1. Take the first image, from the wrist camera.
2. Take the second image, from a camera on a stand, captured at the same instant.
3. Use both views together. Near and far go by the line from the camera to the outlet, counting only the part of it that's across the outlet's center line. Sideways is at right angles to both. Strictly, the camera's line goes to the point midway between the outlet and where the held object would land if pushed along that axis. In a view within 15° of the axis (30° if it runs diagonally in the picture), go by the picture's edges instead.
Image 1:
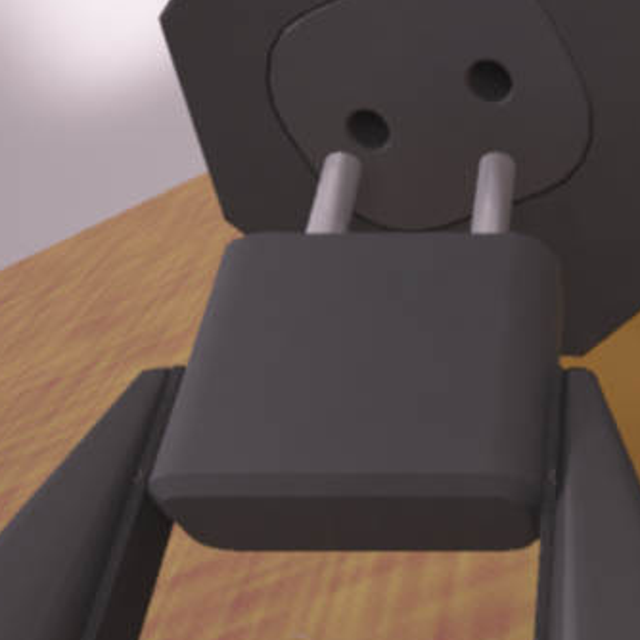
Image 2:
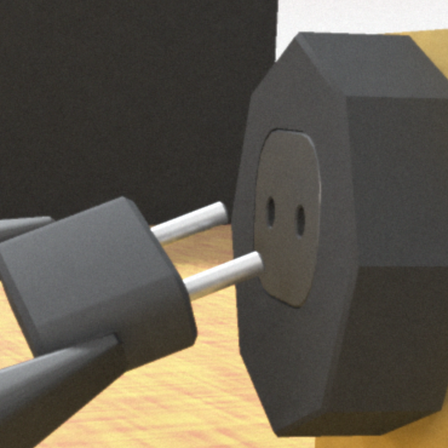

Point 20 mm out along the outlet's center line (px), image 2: (184, 215)

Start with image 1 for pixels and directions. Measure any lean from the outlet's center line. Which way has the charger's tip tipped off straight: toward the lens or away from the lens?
Toward the lens, by 10.4°.

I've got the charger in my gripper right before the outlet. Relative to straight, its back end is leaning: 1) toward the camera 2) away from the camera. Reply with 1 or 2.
2

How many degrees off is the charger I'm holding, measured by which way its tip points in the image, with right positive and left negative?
-18.6°

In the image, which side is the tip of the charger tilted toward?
Left
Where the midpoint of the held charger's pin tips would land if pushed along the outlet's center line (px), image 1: (442, 132)
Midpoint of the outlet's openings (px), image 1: (427, 107)
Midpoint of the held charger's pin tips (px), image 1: (421, 161)
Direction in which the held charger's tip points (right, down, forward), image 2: [0.93, -0.36, 0.09]
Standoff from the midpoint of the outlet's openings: 8.2 mm
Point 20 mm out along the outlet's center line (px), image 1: (367, 183)
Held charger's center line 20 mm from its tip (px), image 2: (148, 272)
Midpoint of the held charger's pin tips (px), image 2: (243, 236)

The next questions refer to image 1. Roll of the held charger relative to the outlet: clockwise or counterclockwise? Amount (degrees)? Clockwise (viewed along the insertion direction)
26.3° clockwise

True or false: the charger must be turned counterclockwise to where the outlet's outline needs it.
True
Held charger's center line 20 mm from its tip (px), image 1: (396, 295)
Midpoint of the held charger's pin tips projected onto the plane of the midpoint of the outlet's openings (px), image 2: (283, 236)

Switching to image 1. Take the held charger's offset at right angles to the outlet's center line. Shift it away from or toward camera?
Toward

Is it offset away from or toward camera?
Away
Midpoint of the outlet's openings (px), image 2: (284, 216)

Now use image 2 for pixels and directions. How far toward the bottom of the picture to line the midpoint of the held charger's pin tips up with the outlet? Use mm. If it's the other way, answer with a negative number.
-3.8

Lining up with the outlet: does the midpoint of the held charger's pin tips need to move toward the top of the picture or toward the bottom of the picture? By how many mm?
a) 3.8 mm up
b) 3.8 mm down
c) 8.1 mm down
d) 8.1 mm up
a
